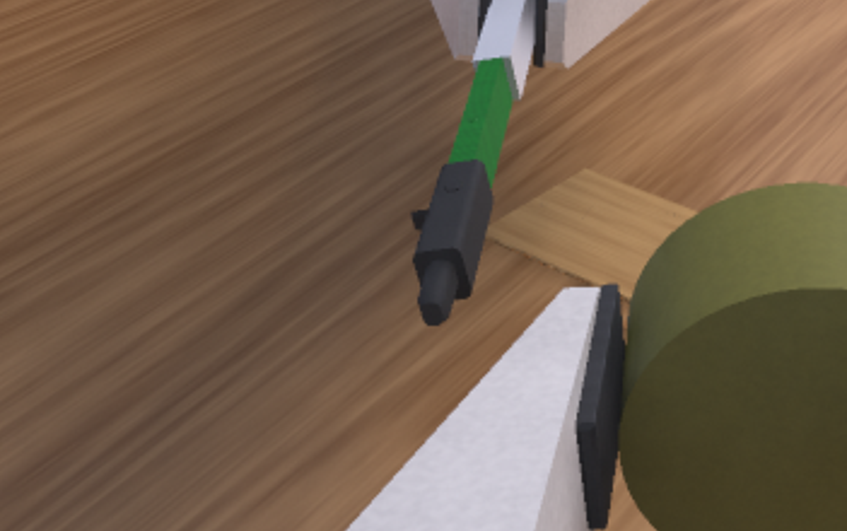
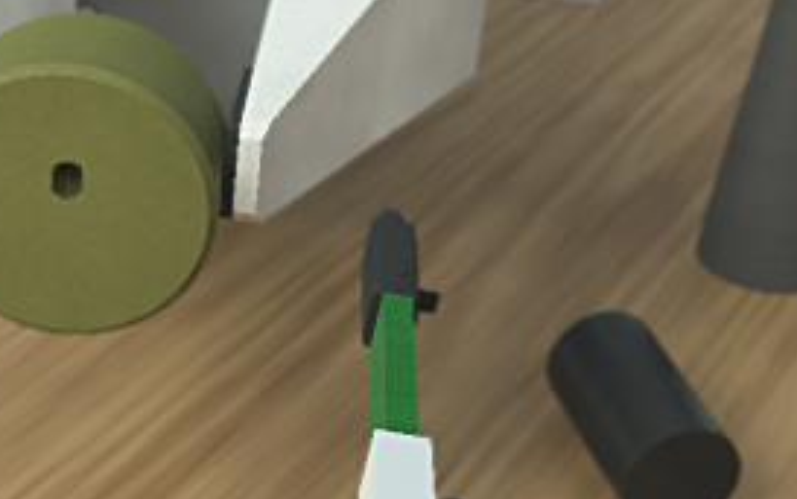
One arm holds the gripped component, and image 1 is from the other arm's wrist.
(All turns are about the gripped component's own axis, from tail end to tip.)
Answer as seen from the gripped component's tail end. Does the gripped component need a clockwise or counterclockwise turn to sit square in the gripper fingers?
Counterclockwise

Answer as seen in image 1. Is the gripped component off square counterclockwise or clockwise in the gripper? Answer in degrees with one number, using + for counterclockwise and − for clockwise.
14
